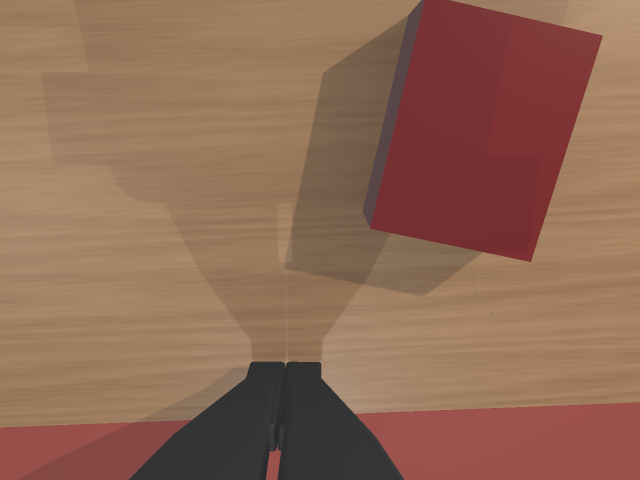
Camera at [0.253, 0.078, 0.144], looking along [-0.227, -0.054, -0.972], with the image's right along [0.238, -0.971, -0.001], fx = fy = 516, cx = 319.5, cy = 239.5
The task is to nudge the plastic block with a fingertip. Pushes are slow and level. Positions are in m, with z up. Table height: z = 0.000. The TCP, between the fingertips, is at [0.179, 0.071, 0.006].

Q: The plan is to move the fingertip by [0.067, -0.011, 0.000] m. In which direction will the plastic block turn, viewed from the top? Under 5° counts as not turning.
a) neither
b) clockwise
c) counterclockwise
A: b

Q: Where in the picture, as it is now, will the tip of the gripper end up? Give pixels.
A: [381, 159]

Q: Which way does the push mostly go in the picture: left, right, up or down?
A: up

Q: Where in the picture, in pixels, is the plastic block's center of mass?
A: [467, 134]

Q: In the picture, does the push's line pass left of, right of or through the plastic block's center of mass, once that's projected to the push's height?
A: Left of it
